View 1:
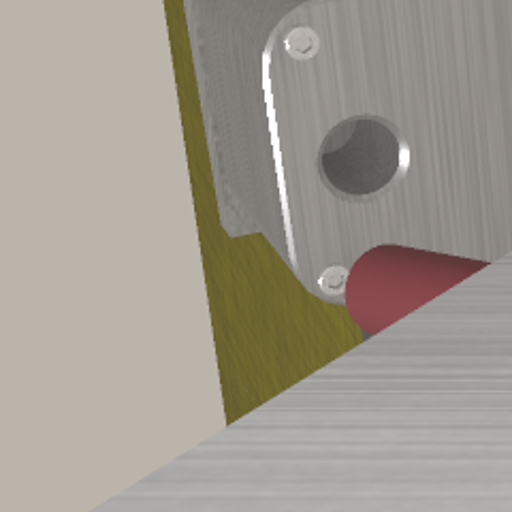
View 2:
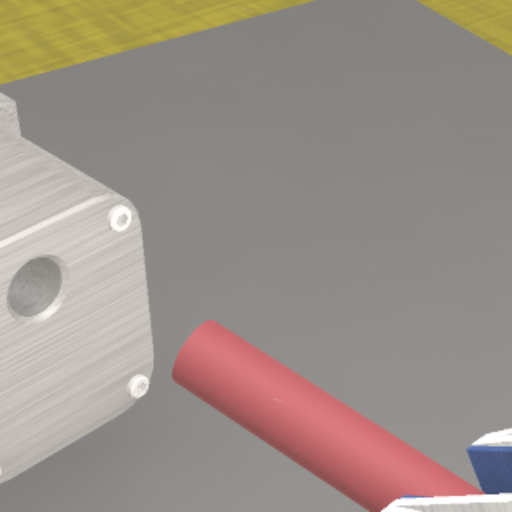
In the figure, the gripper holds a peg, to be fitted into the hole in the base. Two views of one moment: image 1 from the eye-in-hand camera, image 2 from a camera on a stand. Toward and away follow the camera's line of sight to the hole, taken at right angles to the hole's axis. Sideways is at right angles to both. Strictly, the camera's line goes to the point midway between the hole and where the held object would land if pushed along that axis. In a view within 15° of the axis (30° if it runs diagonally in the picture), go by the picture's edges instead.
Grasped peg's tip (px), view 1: [387, 290]
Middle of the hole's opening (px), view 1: [364, 159]
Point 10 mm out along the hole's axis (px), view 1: [386, 180]
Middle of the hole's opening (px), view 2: [38, 289]
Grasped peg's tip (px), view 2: [195, 351]
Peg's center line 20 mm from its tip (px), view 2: [306, 424]
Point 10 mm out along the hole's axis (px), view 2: [73, 314]
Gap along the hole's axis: 42.9 mm
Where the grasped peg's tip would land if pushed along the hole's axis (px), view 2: [26, 238]
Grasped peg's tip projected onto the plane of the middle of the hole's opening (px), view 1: [287, 178]
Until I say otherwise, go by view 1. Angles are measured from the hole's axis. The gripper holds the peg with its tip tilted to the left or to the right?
The tip is tilted to the left.
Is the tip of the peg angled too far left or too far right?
Too far left
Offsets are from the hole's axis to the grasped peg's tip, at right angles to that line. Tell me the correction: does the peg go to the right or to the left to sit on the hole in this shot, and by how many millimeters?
To the right, 10.8 millimeters
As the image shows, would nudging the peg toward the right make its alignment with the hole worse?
No
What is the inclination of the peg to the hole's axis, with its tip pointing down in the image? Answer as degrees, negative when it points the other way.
11
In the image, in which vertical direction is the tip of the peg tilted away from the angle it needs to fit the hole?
Down
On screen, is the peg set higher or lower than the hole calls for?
lower
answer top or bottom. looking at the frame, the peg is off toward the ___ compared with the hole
bottom
